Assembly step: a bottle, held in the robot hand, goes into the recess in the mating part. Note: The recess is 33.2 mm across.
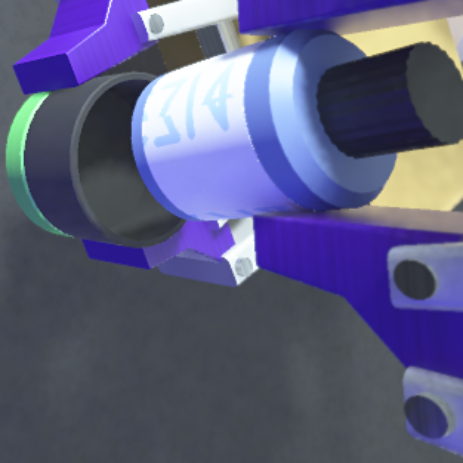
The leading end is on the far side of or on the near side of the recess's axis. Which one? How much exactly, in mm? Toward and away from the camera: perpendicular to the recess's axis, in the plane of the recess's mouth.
5.1 mm to the near side
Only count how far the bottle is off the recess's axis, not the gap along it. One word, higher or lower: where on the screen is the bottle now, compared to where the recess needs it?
higher
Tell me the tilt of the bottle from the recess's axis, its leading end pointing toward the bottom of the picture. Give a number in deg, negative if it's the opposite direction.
+8.7
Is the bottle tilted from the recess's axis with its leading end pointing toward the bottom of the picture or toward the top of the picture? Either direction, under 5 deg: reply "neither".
down
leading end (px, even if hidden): (181, 147)
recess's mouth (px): (142, 159)
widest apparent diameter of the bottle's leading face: 127 px
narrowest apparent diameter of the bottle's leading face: 90 px
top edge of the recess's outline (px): (140, 79)
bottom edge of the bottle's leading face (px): (190, 210)
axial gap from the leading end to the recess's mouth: 15.6 mm
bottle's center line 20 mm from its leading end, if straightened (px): (278, 146)
